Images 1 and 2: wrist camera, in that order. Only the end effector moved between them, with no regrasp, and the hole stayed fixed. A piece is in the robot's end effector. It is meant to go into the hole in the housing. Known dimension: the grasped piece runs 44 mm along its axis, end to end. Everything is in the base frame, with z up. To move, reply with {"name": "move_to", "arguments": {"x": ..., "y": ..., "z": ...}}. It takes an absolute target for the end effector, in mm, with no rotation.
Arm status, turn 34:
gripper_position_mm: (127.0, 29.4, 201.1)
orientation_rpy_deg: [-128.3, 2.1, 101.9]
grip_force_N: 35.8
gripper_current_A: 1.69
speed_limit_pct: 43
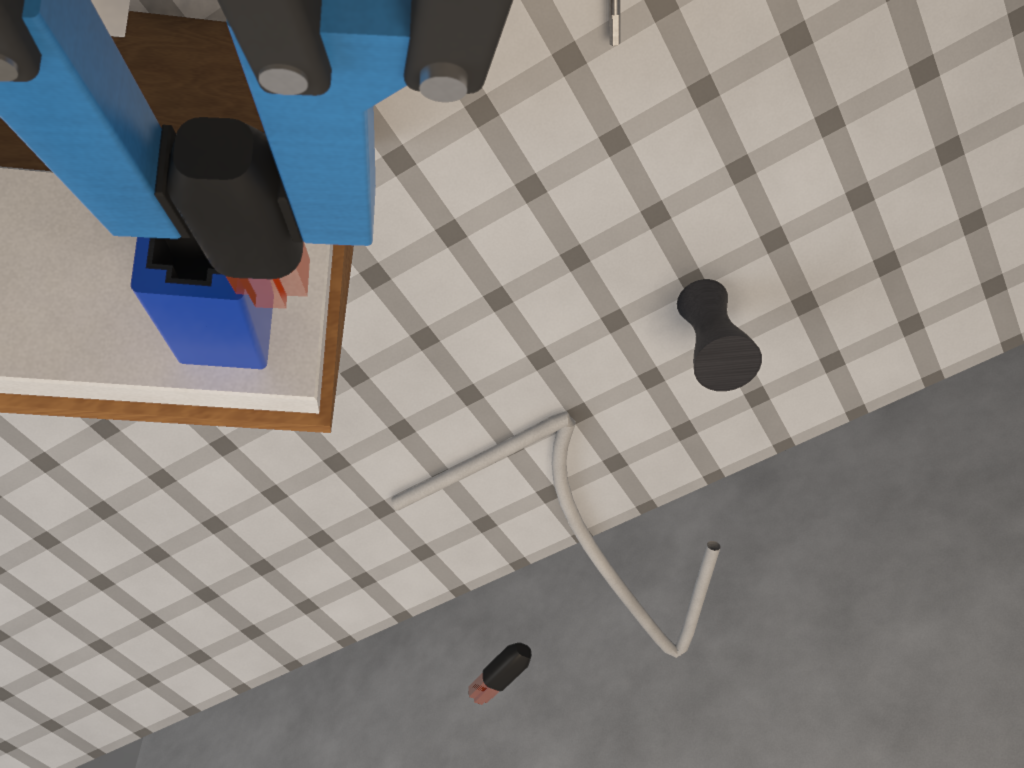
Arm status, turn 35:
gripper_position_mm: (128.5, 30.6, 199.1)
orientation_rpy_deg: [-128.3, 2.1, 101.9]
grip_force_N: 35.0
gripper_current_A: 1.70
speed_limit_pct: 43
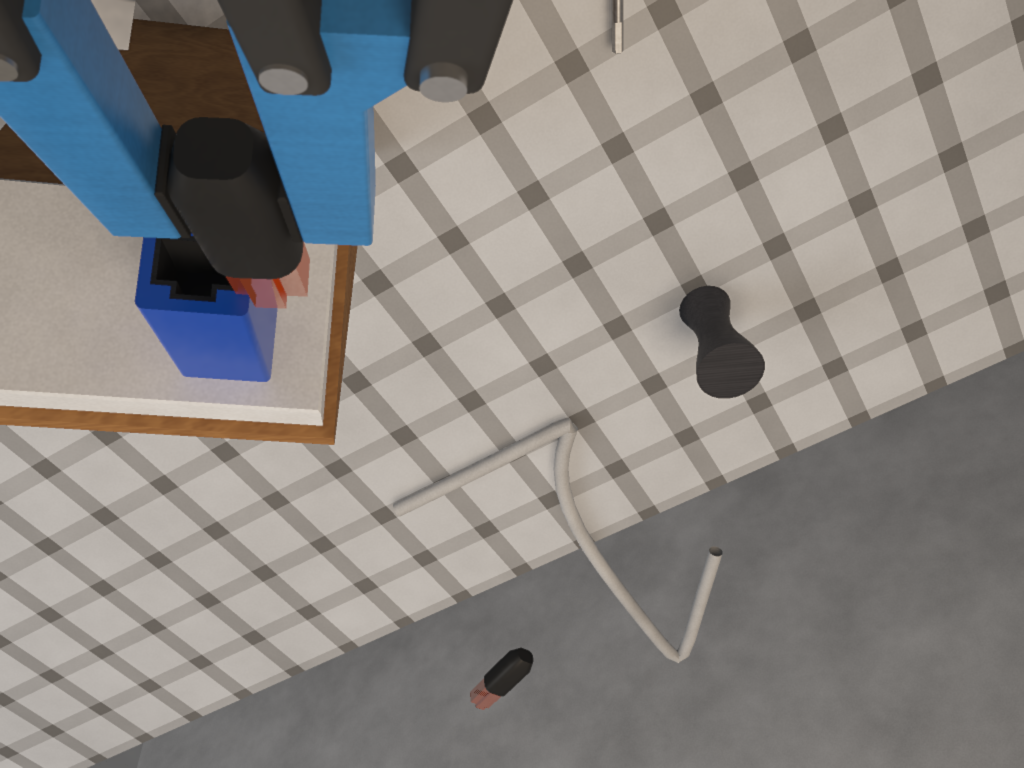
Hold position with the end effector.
{"name": "move_to", "arguments": {"x": 128.5, "y": 30.6, "z": 199.1}}
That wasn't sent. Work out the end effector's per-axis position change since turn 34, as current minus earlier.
(1.5, 1.2, -2.0)
